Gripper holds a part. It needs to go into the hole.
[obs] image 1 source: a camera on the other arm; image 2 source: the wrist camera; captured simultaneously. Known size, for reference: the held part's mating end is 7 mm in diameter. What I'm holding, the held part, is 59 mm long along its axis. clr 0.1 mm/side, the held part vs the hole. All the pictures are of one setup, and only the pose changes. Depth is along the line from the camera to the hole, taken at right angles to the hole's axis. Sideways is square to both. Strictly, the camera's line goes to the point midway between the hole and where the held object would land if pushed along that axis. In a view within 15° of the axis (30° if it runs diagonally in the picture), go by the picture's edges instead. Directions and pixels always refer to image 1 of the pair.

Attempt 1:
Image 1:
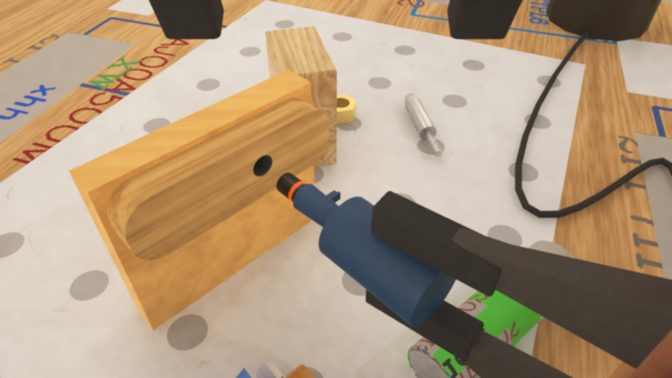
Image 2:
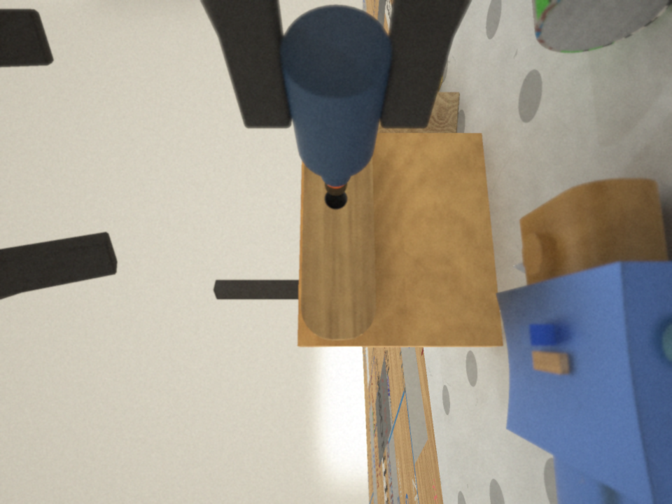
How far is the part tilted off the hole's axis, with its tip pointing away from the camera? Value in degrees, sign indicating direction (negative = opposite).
0

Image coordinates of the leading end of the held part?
[284, 181]

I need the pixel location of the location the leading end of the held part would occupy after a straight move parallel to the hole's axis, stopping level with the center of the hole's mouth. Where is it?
[263, 165]

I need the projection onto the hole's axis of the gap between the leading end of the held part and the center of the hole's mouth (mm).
10.8

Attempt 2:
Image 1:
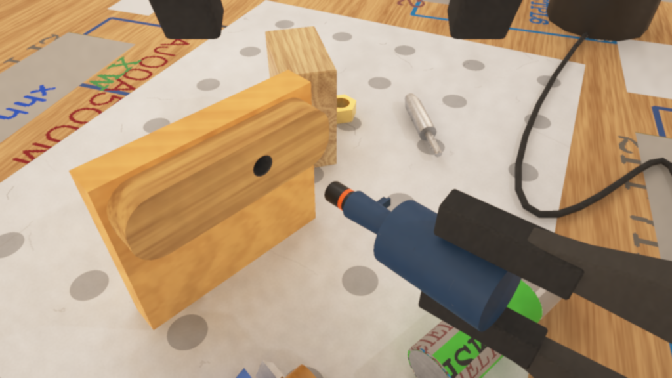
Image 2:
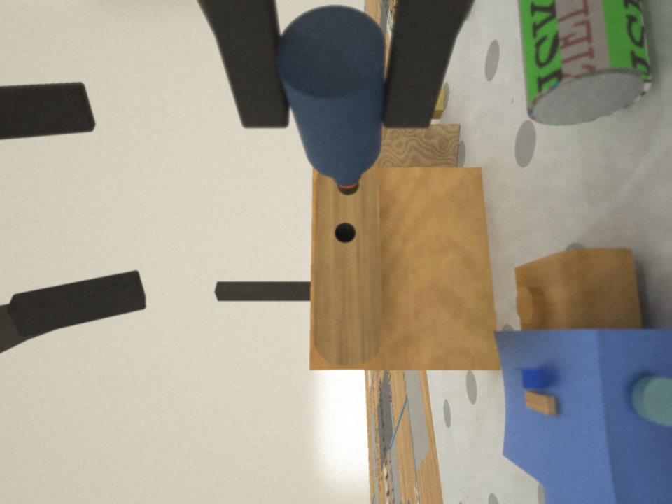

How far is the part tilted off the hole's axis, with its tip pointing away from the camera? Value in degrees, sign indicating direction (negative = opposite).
4

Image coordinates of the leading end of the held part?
[332, 190]

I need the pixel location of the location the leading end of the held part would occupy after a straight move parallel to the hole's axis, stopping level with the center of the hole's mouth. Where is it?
[282, 155]

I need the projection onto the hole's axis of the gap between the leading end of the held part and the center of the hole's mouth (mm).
23.7

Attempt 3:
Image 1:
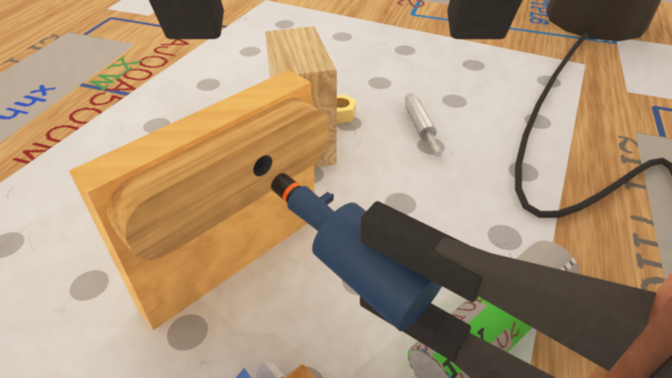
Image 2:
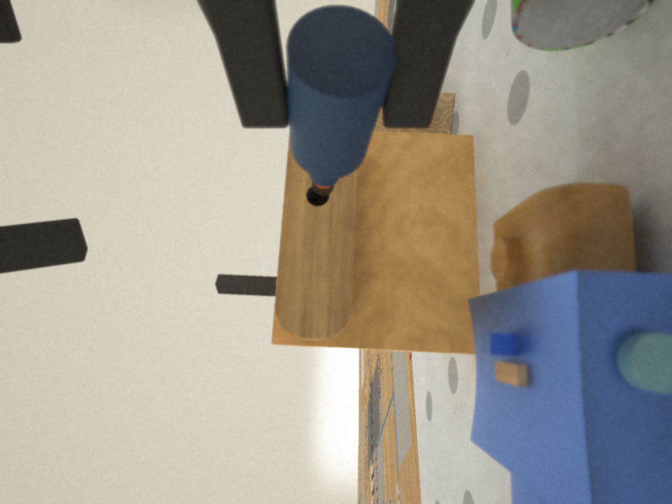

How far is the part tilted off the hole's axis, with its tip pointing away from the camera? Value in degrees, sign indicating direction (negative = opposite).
-4

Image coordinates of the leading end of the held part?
[278, 181]

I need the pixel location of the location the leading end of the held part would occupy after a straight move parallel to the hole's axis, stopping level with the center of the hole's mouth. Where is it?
[263, 170]

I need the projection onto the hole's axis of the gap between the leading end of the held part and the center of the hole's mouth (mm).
7.8
